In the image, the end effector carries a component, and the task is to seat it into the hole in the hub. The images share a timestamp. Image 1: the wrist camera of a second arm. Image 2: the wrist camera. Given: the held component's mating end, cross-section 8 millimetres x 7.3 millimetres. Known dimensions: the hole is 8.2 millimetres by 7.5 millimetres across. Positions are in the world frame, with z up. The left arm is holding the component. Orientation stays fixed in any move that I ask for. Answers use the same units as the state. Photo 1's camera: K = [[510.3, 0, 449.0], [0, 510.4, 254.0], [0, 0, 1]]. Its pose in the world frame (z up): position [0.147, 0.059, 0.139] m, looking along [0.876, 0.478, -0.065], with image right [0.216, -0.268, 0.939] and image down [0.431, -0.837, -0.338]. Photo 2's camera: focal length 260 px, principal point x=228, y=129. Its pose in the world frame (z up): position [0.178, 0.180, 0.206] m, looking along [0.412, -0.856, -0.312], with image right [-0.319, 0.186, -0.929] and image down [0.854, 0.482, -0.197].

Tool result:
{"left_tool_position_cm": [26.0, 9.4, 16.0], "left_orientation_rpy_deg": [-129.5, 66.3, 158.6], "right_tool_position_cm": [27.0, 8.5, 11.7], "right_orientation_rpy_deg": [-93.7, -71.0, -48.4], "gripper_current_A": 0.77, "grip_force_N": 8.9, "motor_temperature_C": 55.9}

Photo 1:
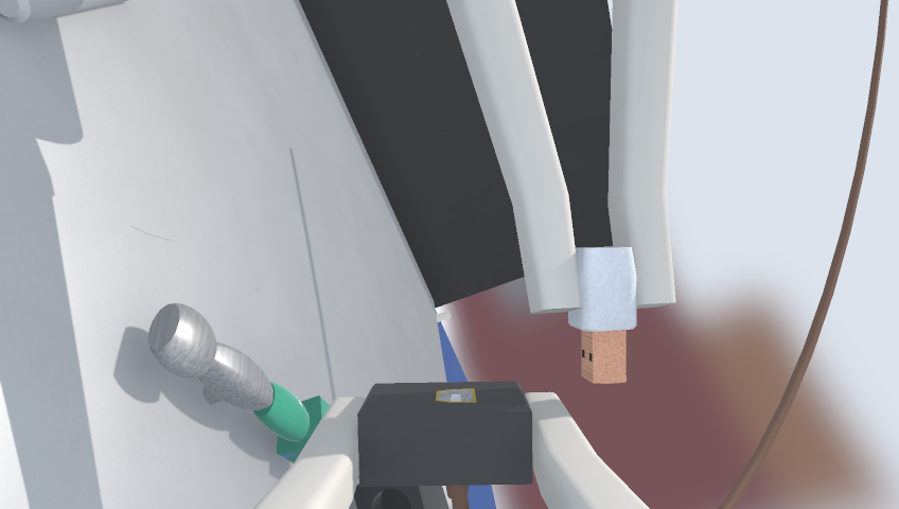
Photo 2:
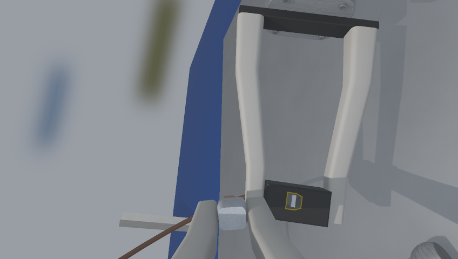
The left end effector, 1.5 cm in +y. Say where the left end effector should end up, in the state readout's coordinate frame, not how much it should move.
[26.0, 10.9, 16.0]
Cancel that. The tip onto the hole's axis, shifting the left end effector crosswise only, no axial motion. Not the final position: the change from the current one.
[-1.1, 0.6, -3.1]
